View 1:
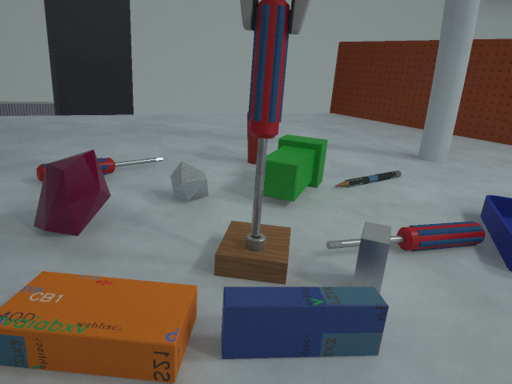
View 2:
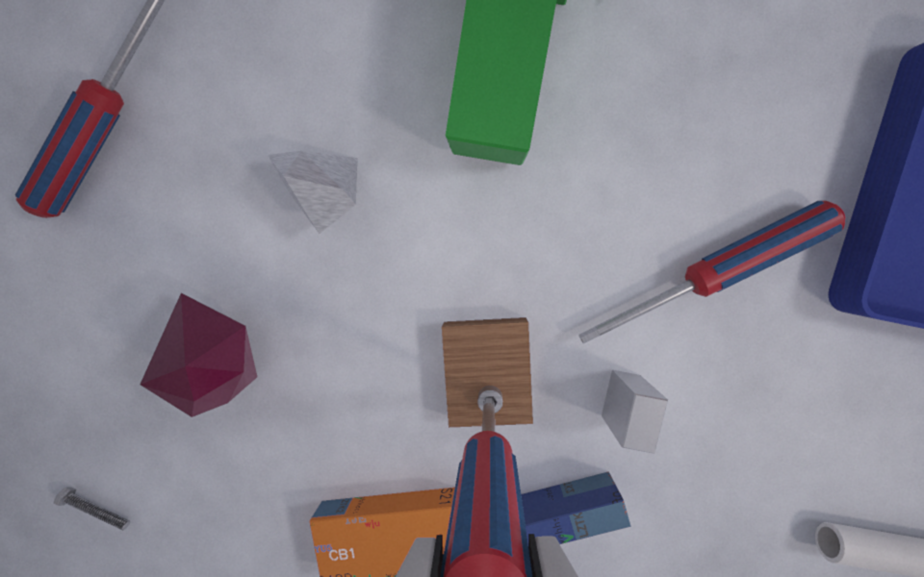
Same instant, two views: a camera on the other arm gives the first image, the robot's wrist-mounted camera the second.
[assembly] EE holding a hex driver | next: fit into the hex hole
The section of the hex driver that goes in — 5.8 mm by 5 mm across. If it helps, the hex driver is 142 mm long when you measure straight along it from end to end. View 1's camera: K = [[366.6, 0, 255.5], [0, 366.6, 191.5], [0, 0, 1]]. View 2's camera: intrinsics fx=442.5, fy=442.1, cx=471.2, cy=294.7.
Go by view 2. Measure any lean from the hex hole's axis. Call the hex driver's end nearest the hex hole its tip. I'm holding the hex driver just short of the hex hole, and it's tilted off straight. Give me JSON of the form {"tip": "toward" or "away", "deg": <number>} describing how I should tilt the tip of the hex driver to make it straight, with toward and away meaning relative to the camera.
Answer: {"tip": "toward", "deg": 5}
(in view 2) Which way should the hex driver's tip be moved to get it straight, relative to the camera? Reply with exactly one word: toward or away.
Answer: toward
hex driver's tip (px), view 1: (255, 235)
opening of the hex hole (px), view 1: (256, 236)
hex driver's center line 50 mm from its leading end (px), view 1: (261, 160)
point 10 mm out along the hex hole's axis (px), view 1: (257, 222)
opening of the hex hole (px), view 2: (490, 402)
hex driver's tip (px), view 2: (488, 402)
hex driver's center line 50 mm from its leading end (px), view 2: (488, 437)
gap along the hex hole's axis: 0 mm
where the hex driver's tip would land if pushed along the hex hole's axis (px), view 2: (488, 402)
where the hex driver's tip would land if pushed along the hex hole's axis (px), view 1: (255, 236)
